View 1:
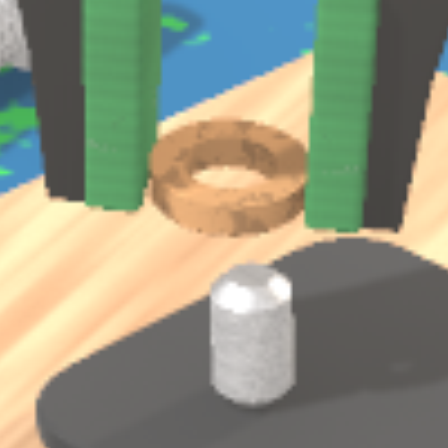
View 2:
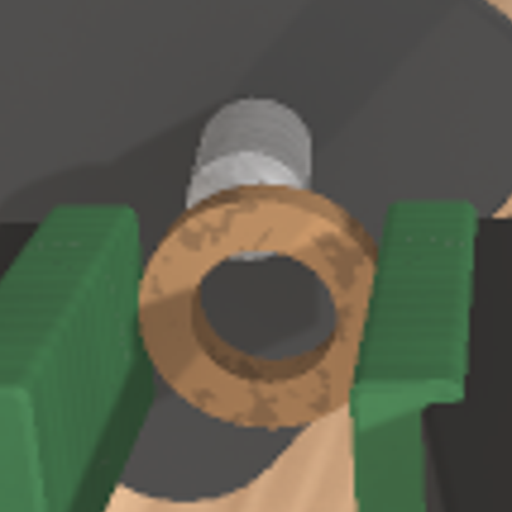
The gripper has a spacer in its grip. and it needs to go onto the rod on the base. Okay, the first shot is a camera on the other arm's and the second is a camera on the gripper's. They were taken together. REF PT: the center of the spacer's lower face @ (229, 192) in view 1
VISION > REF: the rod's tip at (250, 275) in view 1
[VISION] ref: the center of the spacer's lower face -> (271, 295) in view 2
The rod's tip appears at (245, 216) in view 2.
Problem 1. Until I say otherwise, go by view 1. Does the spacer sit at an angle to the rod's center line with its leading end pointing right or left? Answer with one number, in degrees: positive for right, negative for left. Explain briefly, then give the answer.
Leading end at (229, 192)
10 mm back along its center line: (232, 118)
If it were straight, that would be at (226, 114)
The difference has a component of 5.7 px right
At about 8.79 px/mm, that's 5.7 / 8.79 = 0.6 mm
Its rear end leans asin(0.6 / 10) = 3° that way, so its leading end points left
=> -3

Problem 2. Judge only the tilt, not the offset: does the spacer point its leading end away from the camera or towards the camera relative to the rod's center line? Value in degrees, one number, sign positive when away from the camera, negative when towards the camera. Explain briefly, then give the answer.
Leading end at (229, 192)
10 mm back along its center line: (232, 118)
If it were straight, that would be at (226, 114)
The difference has a component of 2.9 px towards the camera
At about 4.14 px/mm, that's 2.9 / 4.14 = 0.7 mm
Its rear end leans asin(0.7 / 10) = 4° that way, so its leading end points away from the camera
=> +4

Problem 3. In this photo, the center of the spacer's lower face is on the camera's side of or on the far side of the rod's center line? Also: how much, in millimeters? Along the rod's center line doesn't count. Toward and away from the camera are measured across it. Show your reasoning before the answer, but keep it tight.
View 1: leading end at (229, 192), rod at (250, 275)
View 2: leading end at (271, 295), rod at (245, 216)
Let g be the gap along the axis, d the offset away from view 1's camera, and s the offset to the right in view 1
s ≈ -2.1 mm
In view 1 it looks 9.6 mm out along the axis: 0.86 g + 0.51 d = 9.6
In view 2 it looks 5.7 mm out along the axis: 0.42 g + 0.85 d + 0.32 s = 5.7
Solving: g = 9.5 mm, d = 2.8 mm
=> Far side, 2.8 mm
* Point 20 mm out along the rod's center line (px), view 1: (245, 122)
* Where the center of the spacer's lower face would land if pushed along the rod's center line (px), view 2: (277, 243)
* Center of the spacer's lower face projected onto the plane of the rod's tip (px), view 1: (231, 263)
